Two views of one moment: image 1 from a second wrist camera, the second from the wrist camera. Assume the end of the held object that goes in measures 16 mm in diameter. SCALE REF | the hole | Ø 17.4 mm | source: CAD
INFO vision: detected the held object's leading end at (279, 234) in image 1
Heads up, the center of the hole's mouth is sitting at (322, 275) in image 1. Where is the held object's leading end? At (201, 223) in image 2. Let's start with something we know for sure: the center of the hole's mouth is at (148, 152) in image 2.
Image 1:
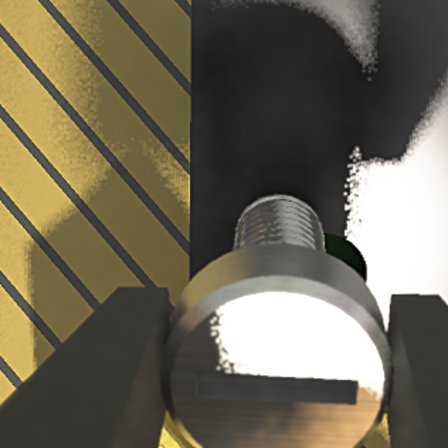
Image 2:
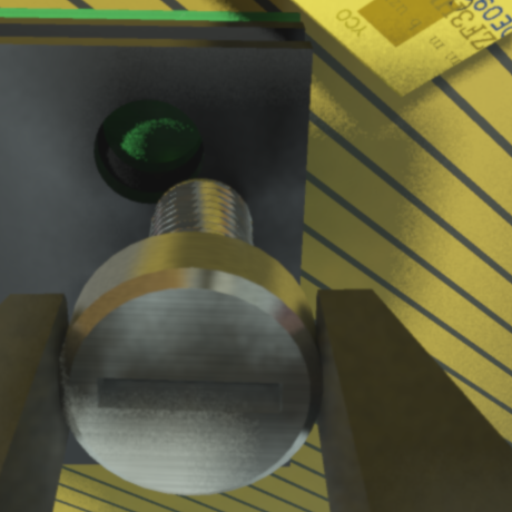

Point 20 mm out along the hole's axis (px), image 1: (325, 328)
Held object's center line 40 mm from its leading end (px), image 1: (277, 349)
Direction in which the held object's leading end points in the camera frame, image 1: [-0.02, -0.41, 0.91]
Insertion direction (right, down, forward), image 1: [-0.01, -0.41, 0.91]
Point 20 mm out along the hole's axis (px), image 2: (140, 200)
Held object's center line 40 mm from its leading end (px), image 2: (192, 352)
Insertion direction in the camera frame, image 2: [-0.01, -0.41, 0.91]
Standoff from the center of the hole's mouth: 0.45 cm
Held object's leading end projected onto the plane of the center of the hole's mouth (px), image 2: (202, 212)
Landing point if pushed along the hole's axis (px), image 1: (279, 224)

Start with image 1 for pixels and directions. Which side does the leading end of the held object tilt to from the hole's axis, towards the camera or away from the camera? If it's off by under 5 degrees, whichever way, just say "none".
none

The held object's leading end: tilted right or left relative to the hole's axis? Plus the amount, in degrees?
Left, 1 degree

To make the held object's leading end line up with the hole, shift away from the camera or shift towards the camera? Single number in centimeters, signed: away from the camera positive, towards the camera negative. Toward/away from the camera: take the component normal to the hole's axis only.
+1.05

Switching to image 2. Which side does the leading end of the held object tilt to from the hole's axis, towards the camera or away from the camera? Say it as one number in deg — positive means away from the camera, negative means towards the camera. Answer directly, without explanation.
0

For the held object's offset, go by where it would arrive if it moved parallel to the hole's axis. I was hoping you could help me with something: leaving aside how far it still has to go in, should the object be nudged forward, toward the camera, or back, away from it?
forward
